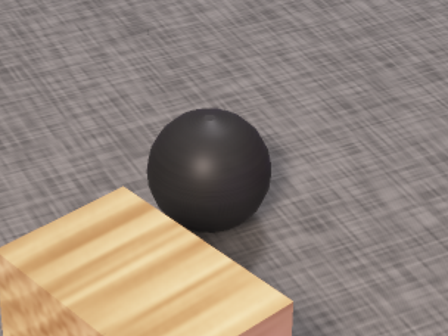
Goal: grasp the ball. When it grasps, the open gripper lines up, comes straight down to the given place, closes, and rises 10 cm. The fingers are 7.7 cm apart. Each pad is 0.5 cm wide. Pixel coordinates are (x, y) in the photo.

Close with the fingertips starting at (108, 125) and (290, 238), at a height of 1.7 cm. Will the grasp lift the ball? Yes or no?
Yes
